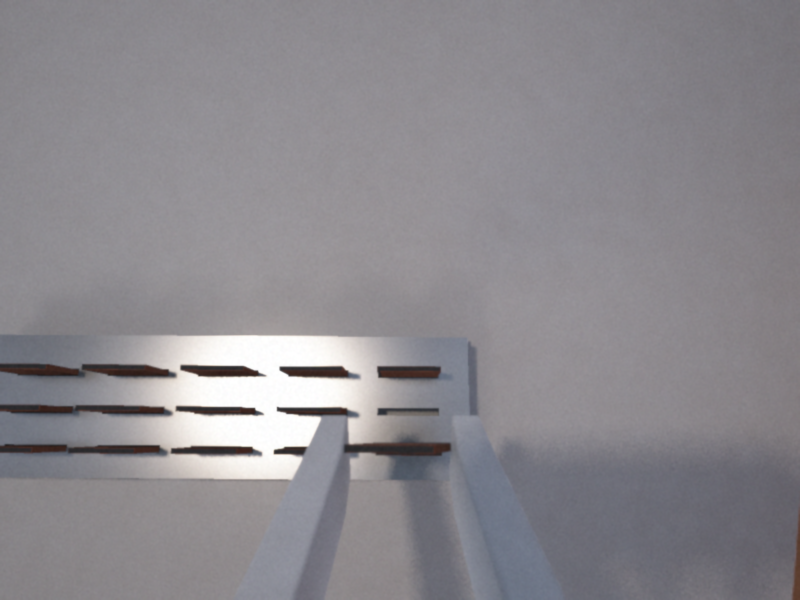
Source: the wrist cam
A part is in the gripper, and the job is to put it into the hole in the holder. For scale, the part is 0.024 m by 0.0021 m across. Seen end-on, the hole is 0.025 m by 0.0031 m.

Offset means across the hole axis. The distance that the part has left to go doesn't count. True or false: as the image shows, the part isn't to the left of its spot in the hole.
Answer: True
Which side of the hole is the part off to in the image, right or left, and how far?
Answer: Right, 2.6 mm
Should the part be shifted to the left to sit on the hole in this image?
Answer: Yes
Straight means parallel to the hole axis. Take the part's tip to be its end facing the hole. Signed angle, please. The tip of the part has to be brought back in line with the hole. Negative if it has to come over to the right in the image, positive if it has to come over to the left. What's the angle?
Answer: 17°
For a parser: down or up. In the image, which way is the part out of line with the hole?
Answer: down
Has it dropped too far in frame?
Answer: Yes
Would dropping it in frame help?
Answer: No
